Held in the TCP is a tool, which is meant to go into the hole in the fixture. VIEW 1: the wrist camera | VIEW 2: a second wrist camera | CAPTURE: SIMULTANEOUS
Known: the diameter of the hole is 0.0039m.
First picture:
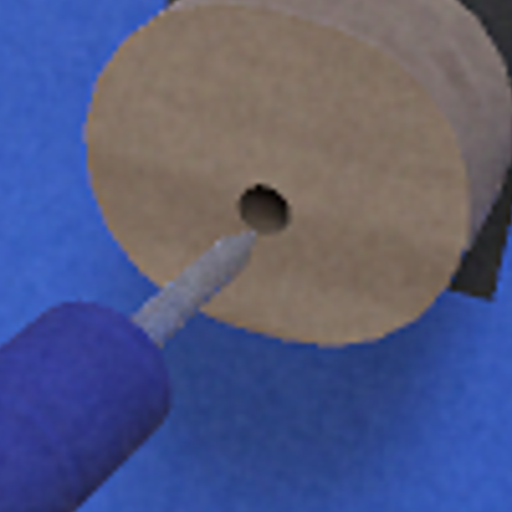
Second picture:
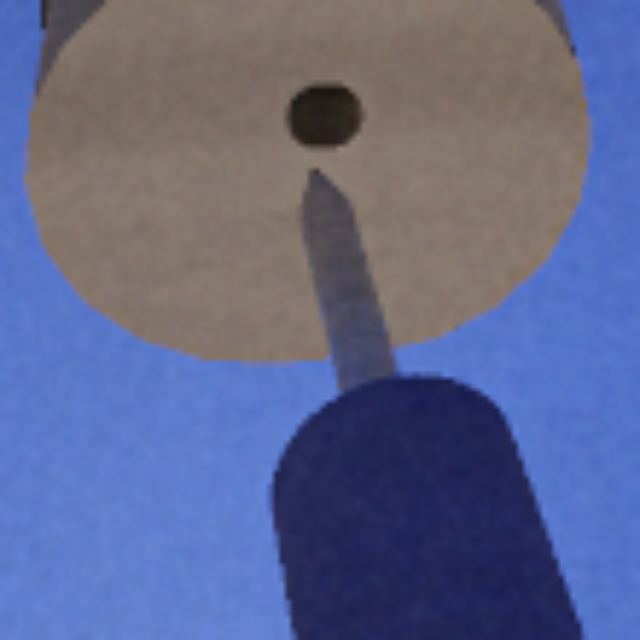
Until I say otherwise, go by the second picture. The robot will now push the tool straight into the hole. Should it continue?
No. Swing the tool's back end 6° left and 2° away from the camera, pivoting on its tip. Shift the tool 0.7 mm right. Then push it straight in.
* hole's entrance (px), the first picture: x=264, y=210
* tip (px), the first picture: x=254, y=233
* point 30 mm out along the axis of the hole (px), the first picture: x=110, y=390
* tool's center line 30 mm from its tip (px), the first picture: x=39, y=427
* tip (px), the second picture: x=314, y=170
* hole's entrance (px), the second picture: x=324, y=116
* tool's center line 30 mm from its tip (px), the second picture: x=431, y=616
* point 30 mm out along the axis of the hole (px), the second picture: x=354, y=556
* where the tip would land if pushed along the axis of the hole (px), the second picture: x=311, y=120
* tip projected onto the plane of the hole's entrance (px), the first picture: x=273, y=211
